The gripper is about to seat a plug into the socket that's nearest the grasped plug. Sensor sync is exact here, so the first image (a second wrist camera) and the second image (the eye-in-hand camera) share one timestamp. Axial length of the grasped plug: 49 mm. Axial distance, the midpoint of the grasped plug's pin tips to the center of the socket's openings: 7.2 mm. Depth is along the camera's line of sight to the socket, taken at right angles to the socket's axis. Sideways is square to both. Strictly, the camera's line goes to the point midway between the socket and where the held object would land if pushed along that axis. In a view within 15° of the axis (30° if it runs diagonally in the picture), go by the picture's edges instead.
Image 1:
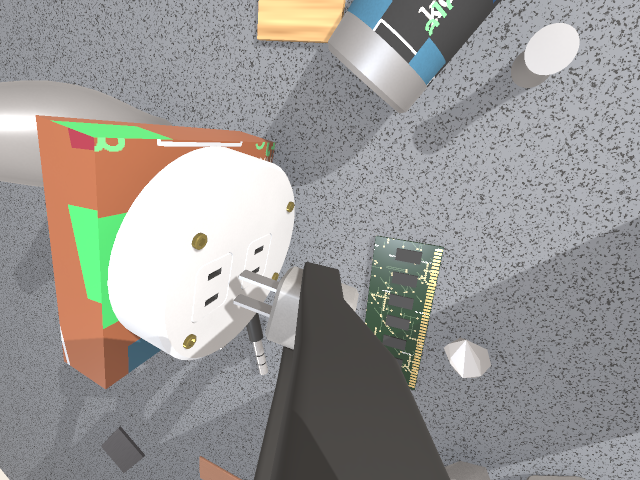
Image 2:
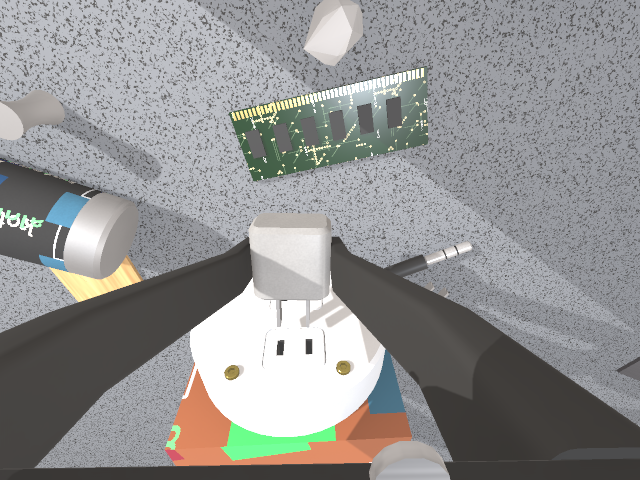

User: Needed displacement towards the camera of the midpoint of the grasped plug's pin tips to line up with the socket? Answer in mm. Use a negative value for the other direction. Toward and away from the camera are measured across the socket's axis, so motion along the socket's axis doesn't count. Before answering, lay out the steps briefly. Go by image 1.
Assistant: Image 1: tip at (238, 286), socket at (213, 287)
Image 2: tip at (293, 323), socket at (294, 347)
Let g be the gap along the axis, d the offset away from image 1's camera, and s the offset downward in image 1
s ≈ -4.9 mm
In image 1 it looks 9.0 mm out along the axis: 0.87 g + 0.49 d + 0.01 s = 9.0
In image 2 it looks 0.6 mm across the axis (right is positive): 0.71 d + 0.7 s = 0.6
Solving: g = 7.2 mm, d = 5.7 mm
Final answer: 5.7

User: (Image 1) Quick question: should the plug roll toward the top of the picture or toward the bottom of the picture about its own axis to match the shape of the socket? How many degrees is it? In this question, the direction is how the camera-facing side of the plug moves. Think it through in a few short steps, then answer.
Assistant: Across its tip, its midline runs from (235, 299) to (241, 272)
Matched to the socket, that would run from (236, 299) to (241, 272)
So it's rolled about 2° toward the top of the picture
Final answer: down, 2°

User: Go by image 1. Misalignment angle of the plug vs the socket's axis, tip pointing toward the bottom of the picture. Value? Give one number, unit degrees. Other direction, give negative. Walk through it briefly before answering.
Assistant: Tip at (238, 286)
20 mm back along its center line: (281, 302)
If it were straight, that would be at (278, 305)
The difference has a component of 4.2 px toward the top of the picture
At about 2.45 px/mm, that's 4.2 / 2.45 = 1.7 mm
Its tail end leans asin(1.7 / 20) = 5° that way, so its tip points toward the bottom of the picture
Final answer: 5

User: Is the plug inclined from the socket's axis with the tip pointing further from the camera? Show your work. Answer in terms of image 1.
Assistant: If it were straight, the plug would be seen about 64° from end-on
It's seen about 73° from end-on
Its tail end leans 73 - 64 = 9° further from the camera, so its tip points nearer to the camera
Final answer: no

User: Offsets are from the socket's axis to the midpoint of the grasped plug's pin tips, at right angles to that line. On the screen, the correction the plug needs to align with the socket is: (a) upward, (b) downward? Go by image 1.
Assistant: (b) downward

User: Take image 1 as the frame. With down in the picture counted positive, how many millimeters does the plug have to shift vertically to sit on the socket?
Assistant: 4.9 mm
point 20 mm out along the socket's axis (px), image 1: (253, 306)
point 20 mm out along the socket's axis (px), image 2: (292, 316)
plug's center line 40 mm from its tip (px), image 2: (291, 242)
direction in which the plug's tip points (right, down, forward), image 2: [-0.02, 0.91, 0.42]
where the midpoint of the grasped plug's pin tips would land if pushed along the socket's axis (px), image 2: (294, 333)
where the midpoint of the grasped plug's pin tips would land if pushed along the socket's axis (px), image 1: (225, 279)
